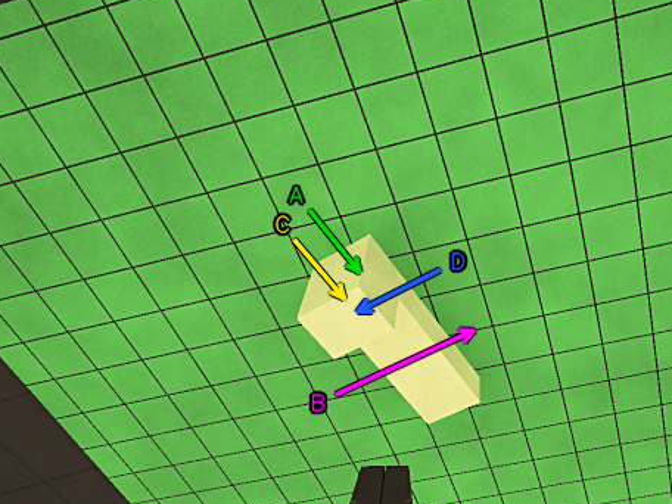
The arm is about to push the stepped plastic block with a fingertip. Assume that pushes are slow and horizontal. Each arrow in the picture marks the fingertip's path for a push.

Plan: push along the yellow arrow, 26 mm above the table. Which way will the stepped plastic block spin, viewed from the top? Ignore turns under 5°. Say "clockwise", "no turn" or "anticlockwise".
no turn
